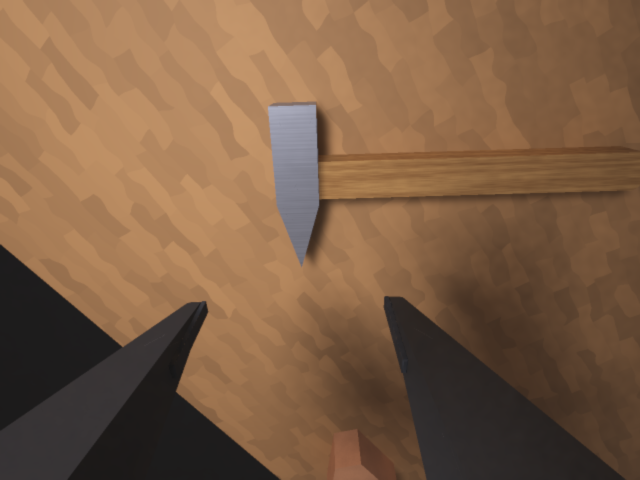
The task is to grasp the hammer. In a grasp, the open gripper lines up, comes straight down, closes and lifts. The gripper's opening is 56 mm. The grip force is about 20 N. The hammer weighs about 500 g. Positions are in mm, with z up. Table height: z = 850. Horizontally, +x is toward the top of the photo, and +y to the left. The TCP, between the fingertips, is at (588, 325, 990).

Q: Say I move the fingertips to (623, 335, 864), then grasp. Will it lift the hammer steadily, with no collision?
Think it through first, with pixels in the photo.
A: Open fingertips: (245, 132) and (337, 129)
Their height above the table: 14 mm
Way in: clear.
The fingers overlap it by 13 mm from their tips.
Width at the pads: 26 mm
Once gripped, the pads press on it head-on.
Weight: about 500 g
Center of mass: (318, 173), 30 mm horizontally from the middle of where it's gripped
The pads can hold that.
Answer: Yes

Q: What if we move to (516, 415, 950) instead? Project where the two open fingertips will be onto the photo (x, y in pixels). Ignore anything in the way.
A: (75, 373) and (183, 371)

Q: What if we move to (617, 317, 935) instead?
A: (255, 172) and (386, 168)

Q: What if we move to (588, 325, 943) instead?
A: (238, 241) and (365, 237)

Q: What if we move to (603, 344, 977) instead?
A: (155, 246) and (322, 241)
